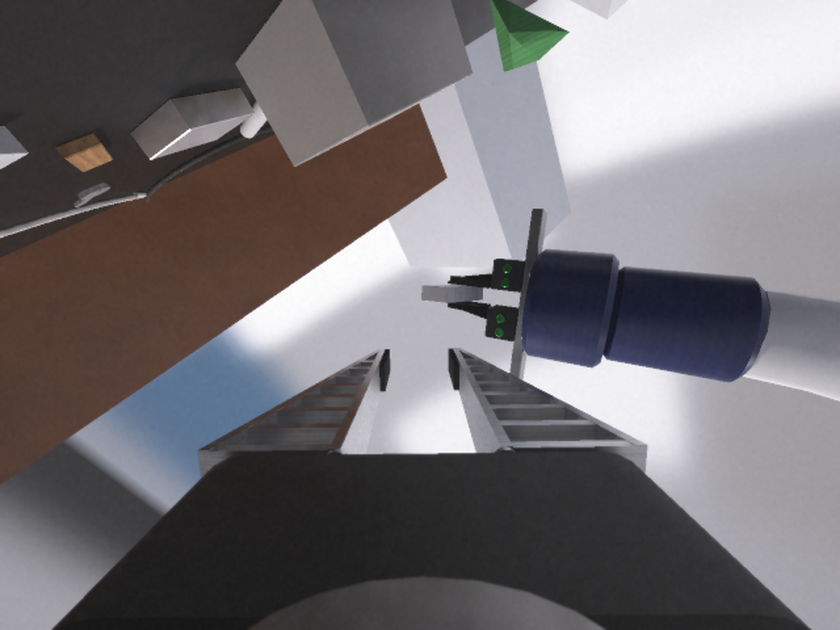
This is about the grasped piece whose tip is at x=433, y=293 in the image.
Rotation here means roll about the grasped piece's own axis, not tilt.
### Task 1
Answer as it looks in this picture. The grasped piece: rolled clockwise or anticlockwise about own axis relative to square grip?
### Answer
anticlockwise
